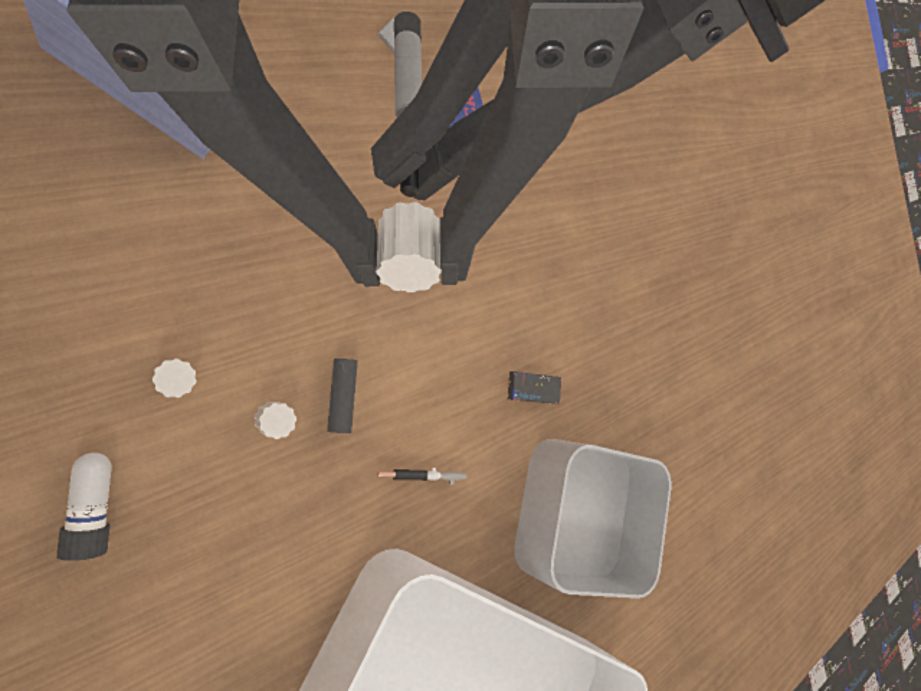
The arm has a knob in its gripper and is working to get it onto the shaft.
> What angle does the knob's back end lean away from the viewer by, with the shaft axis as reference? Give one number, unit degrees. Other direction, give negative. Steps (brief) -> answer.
Leading end at (409, 223)
20 mm back along its center line: (409, 268)
If it were straight, that would be at (410, 275)
The difference has a component of 5.3 px toward the viewer
At about 1.14 px/mm, that's 5.3 / 1.14 = 4.6 mm
Its back end leans asin(4.6 / 20) = 13° that way, so its leading end points away from the viewer
Answer: -13
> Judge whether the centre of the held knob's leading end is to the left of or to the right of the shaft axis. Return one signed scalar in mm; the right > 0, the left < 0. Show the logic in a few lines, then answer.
Leading end at (409, 223), shaft at (409, 193)
Gap along the axis ≈ 12.9 mm
Pushed straight on, it lands at (409, 191)
Its miss has a component of 0.3 px to the left
Scale that way ≈ 2.74 px/mm
Offset = 0.3 / 2.74 = 0.1 mm
Answer: -0.1
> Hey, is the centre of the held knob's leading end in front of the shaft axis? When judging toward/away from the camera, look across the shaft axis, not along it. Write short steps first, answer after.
Leading end at (409, 223), shaft at (409, 193)
Gap along the axis ≈ 12.9 mm
Pushed straight on, it lands at (409, 191)
Its miss has a component of 2.3 px toward the viewer
Scale that way ≈ 1.47 px/mm
Offset = 2.3 / 1.47 = 1.6 mm
Answer: yes
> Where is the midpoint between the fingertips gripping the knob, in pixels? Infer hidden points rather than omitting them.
(410, 263)
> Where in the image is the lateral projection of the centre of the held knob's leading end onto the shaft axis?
(409, 225)
